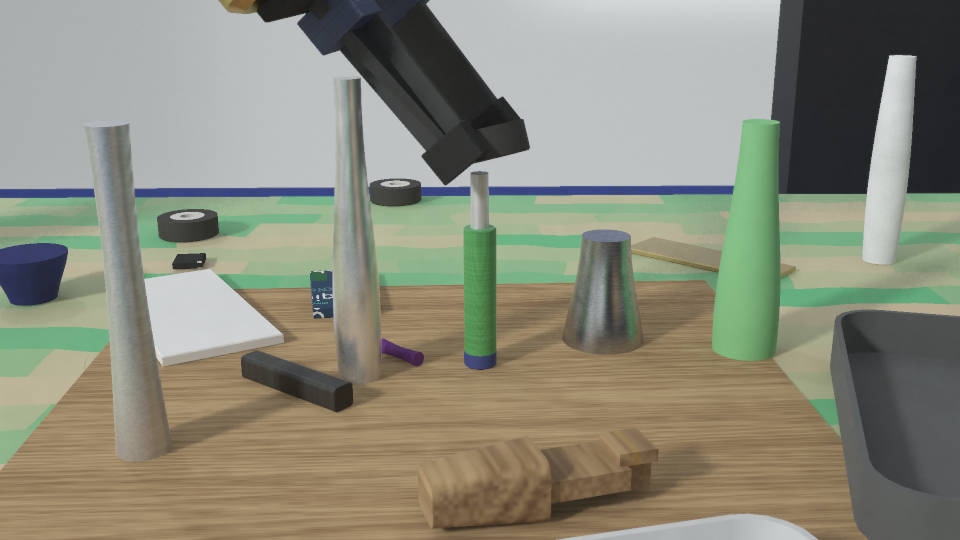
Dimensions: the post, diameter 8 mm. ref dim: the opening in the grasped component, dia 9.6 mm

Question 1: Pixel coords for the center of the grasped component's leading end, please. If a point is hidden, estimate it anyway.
(486, 160)
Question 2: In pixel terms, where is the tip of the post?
(479, 173)
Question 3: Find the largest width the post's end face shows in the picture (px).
18
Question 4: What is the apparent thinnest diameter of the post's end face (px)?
4
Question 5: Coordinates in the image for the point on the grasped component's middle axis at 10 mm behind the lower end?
(480, 137)
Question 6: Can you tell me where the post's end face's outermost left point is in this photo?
(470, 173)
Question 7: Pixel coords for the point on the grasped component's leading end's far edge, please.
(487, 159)
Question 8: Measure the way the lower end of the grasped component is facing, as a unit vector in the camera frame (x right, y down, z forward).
[0.23, 0.97, 0.12]
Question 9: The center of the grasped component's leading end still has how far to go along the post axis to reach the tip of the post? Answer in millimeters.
5.6 mm
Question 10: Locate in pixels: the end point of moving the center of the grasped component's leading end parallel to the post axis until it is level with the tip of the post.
(486, 172)
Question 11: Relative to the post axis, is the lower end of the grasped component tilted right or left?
right
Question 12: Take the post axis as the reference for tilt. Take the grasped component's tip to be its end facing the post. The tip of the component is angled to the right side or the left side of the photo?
It is angled to the right side.
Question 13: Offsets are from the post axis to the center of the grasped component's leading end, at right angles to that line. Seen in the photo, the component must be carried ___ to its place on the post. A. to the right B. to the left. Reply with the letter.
B
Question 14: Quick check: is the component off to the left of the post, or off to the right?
It's off to the right.
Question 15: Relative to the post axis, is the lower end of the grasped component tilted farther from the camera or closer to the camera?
closer
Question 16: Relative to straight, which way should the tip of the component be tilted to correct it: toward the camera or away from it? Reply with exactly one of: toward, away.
away
